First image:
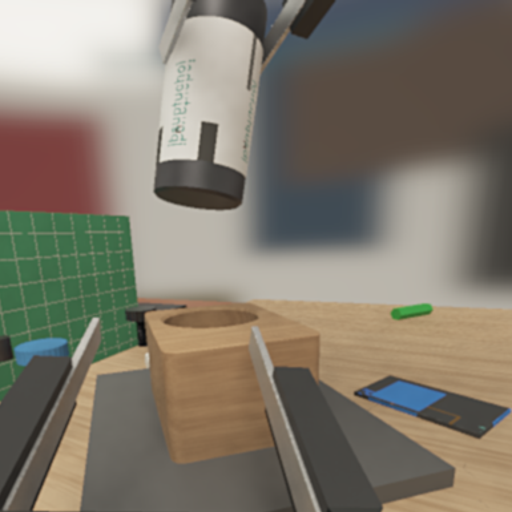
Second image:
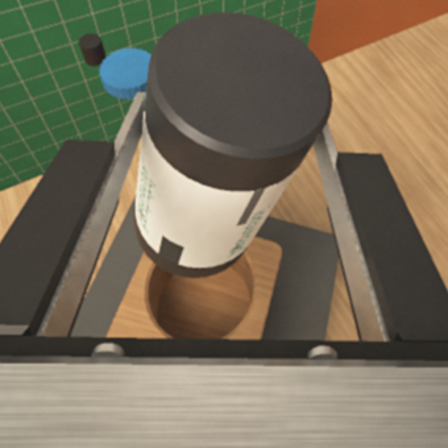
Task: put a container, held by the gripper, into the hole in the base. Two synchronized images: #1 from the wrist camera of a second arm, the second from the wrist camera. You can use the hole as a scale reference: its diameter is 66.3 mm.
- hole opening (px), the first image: (210, 316)
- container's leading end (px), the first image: (197, 201)
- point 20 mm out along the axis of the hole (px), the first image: (209, 287)
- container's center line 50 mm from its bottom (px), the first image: (206, 121)
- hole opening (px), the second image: (201, 285)
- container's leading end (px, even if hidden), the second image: (195, 219)
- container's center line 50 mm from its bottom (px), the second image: (211, 171)
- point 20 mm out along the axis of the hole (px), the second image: (199, 274)
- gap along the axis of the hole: 77.0 mm
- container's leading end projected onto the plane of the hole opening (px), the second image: (202, 269)
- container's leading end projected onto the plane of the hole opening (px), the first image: (203, 314)

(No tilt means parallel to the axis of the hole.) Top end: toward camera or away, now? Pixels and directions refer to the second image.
toward

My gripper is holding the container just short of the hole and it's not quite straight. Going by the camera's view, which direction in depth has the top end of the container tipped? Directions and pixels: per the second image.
Toward the camera

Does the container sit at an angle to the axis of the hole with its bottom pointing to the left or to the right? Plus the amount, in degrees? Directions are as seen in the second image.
left, 11°

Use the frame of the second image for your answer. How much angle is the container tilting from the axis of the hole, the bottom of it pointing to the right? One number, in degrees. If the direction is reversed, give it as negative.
-11

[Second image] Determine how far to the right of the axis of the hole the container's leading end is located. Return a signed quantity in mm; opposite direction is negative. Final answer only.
1.9

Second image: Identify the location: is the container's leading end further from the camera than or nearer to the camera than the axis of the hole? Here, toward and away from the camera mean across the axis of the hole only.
further
